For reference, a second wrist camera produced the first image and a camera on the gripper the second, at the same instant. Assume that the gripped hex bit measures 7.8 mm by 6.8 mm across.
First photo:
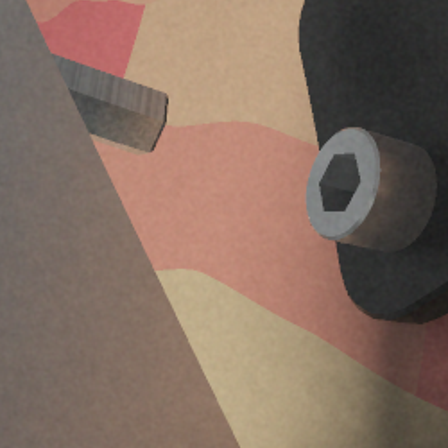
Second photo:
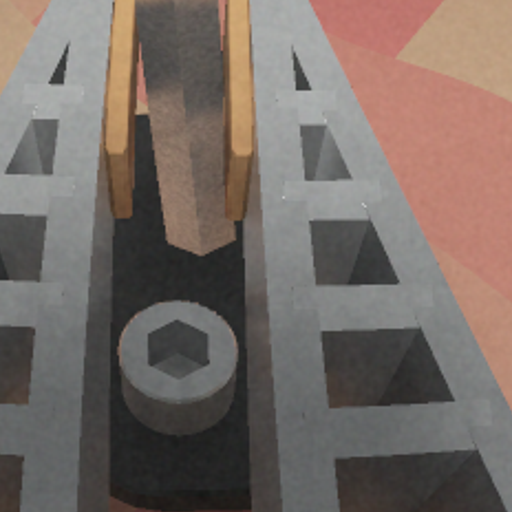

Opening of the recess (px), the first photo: (339, 182)
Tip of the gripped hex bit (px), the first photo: (156, 126)
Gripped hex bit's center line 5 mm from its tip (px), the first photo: (114, 111)
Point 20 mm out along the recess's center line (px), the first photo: (206, 146)
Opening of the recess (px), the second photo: (178, 349)
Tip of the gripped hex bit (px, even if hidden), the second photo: (201, 229)
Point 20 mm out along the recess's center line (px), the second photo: (177, 263)
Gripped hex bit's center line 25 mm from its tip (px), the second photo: (180, 34)
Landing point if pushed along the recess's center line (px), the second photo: (198, 357)
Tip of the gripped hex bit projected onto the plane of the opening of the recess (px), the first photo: (353, 180)
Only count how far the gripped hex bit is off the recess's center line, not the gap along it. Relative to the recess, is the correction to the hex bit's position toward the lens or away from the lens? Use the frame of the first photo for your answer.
Away from the lens
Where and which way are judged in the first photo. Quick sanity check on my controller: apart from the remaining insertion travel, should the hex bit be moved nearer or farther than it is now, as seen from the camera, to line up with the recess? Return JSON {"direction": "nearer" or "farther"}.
{"direction": "farther"}
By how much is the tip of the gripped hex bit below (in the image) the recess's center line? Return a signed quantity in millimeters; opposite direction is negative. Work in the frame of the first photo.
-0.7
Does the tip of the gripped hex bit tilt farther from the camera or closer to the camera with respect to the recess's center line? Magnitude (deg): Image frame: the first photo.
Closer, 9°
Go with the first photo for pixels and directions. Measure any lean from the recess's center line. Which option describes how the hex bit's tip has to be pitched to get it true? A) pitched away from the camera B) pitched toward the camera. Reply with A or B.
A
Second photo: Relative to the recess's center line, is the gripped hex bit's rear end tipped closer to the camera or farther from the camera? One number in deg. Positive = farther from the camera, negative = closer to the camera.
+7
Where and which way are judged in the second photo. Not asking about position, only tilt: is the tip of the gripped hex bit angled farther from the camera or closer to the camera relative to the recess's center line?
Closer
